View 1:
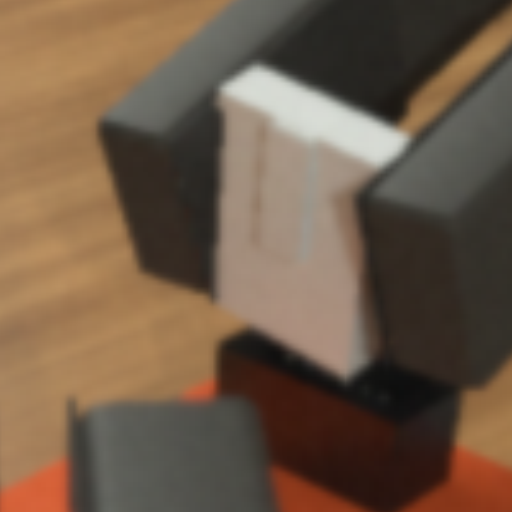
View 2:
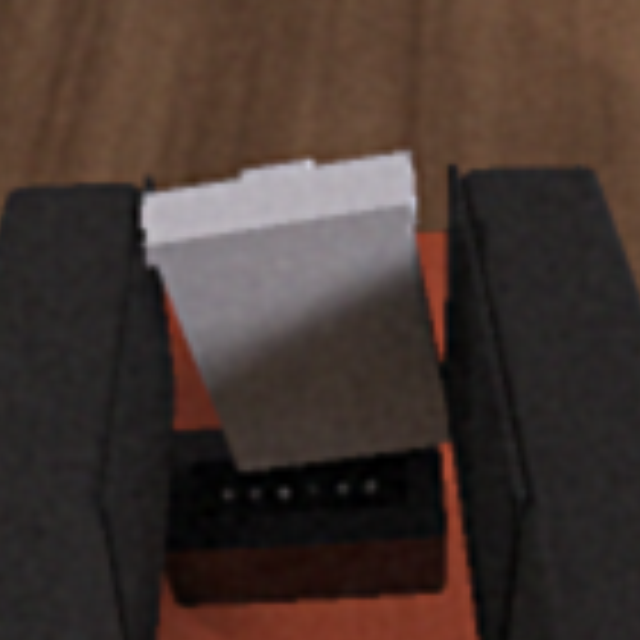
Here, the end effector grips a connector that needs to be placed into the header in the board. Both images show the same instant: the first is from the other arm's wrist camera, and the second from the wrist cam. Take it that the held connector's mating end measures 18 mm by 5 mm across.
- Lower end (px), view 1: (294, 330)
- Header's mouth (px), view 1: (338, 363)
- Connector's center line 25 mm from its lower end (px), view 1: (313, 133)
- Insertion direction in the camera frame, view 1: [0.04, 0.80, 0.61]
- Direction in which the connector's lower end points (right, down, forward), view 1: [0.08, 0.66, 0.75]
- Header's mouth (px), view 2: (297, 482)
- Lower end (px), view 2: (345, 436)
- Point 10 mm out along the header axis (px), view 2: (287, 424)
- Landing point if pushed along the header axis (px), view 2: (347, 455)
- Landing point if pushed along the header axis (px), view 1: (292, 357)
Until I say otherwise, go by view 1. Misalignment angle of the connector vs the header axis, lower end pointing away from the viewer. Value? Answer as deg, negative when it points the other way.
12
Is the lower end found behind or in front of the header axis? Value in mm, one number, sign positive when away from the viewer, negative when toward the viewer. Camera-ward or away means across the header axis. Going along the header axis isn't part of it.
0.6
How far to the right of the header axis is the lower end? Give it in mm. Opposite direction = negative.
-4.9
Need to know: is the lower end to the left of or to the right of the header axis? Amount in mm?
Left, 4.9 mm
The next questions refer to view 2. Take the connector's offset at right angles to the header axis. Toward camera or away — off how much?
2.0 mm away from the camera.
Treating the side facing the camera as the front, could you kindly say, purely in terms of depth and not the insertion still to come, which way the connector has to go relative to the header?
Toward the front
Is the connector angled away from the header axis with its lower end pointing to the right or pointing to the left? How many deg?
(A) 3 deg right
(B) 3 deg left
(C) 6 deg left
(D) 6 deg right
D
